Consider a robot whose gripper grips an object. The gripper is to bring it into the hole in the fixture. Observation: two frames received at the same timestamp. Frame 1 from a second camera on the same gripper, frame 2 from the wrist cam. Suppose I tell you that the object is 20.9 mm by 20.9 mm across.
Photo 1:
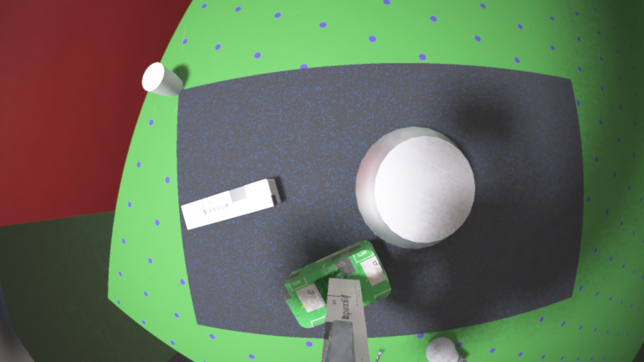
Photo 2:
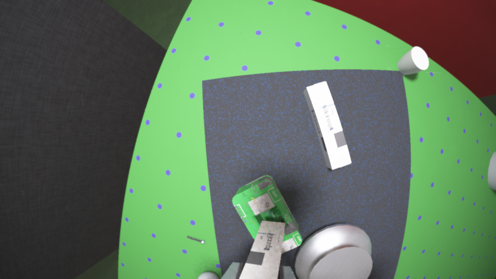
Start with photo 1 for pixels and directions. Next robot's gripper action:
Tilt the object's rear end 3.3 degrees to the left and 6.1 degrees nearer to the camera, pivoting on its tip. Turn it 31.6 degrees anticlockwise, as seen from its rear end. Move the object 6.5 mm to the left and 2.5 mm further from the camera. Then slide it straight in.
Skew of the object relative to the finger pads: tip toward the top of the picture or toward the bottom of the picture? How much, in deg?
Up, 6.2 degrees
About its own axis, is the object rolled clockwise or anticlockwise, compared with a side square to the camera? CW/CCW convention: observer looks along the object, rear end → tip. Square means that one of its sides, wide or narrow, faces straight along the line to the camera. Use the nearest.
Clockwise
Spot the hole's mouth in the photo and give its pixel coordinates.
[334, 289]
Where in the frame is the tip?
[342, 291]
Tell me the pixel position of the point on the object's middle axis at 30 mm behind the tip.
[343, 316]
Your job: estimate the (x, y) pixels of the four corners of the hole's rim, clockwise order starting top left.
[312, 282], [341, 269], [355, 295], [327, 307]
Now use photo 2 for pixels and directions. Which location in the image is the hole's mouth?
[270, 221]
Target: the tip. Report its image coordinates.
[272, 231]
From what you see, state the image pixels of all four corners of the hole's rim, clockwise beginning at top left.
[254, 216], [276, 206], [287, 226], [265, 235]
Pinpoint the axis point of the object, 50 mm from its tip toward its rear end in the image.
[264, 263]
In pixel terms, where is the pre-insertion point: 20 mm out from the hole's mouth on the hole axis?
[270, 230]
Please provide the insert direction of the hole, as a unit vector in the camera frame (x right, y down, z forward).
[0.11, -0.01, 0.99]
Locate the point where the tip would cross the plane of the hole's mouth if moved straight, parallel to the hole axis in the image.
[272, 227]
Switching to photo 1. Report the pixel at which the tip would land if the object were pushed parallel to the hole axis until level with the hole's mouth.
[343, 287]
